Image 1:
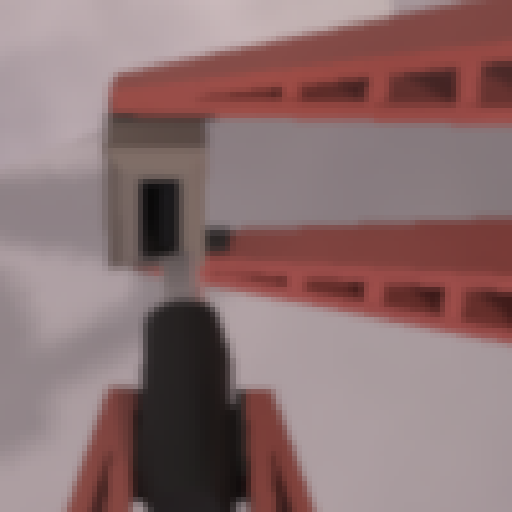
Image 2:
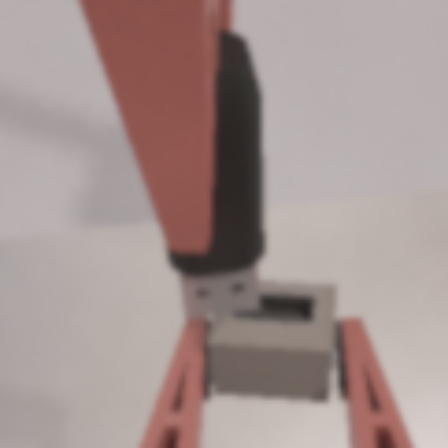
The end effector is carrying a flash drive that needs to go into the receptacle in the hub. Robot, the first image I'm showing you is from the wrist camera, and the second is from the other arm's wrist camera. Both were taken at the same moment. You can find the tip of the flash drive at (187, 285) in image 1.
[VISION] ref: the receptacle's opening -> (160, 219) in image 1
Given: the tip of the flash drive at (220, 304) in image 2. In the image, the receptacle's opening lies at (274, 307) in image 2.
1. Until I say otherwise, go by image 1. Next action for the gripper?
Roll the flash drive 15.4° clockwise, as seen from its rear end. Shift the flash drive 3.9 mm left and 8.2 mm to the near side. Then guide it straight in.
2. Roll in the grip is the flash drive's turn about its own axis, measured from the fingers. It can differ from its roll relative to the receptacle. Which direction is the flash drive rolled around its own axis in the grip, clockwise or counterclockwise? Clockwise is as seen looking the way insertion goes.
counterclockwise
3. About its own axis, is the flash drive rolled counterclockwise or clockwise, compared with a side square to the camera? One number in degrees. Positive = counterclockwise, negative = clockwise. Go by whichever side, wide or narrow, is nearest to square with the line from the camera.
14.3
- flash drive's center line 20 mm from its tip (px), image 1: (188, 379)
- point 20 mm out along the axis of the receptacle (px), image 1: (159, 307)
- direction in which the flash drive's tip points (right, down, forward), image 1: [0.02, -0.65, 0.76]
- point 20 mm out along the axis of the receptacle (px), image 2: (273, 218)
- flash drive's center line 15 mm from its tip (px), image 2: (214, 236)
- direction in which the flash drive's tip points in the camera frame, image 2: [0.03, 0.65, 0.76]
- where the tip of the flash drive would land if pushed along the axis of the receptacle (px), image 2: (222, 322)
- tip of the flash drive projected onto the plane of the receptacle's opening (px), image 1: (187, 266)
